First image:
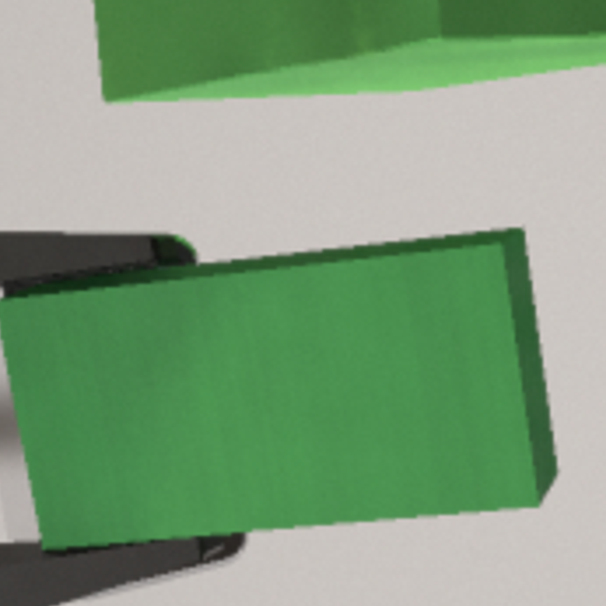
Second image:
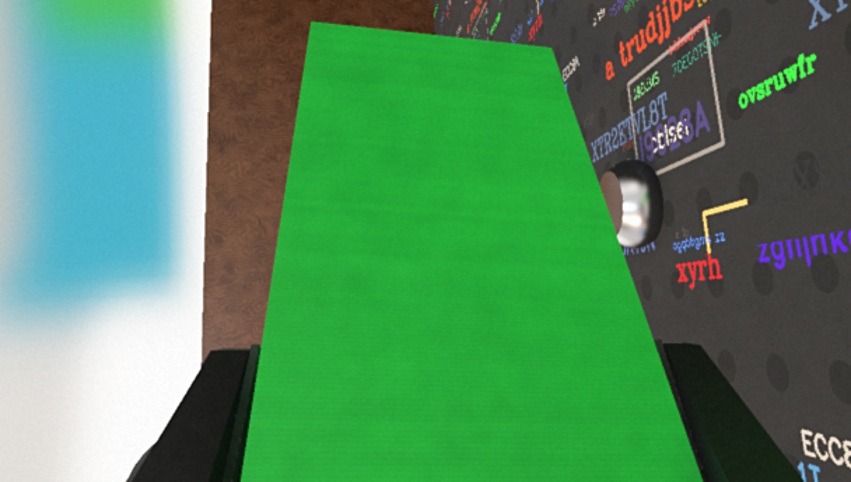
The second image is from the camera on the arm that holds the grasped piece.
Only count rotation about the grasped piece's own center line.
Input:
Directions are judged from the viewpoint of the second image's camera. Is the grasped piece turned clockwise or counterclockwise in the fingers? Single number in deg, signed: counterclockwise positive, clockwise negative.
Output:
-8
